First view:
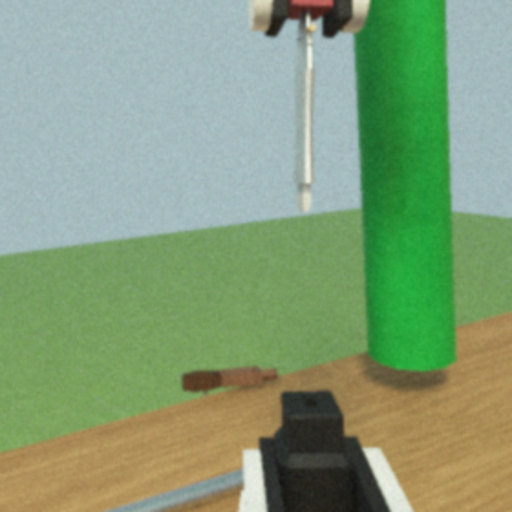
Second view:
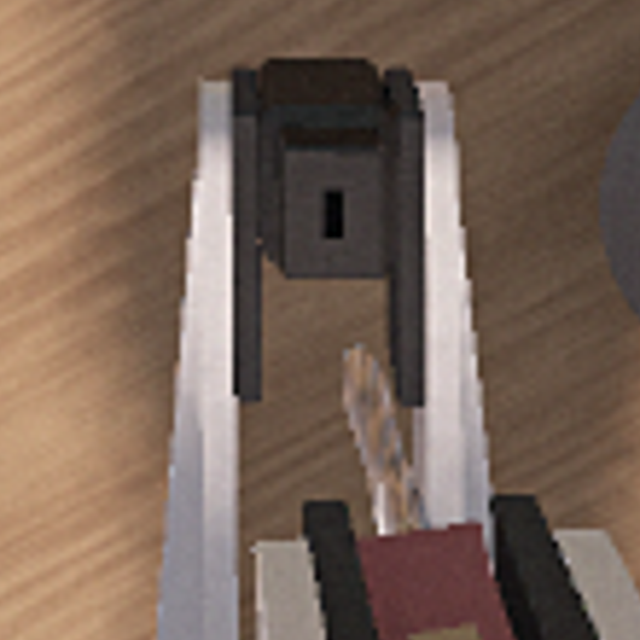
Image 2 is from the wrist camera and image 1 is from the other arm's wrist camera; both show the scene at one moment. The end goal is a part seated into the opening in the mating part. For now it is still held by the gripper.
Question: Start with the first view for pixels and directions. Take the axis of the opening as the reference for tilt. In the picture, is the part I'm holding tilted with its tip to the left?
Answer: Yes

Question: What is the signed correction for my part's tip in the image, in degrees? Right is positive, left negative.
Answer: 2°

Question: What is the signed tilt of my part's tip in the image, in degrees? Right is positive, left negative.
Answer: -2°
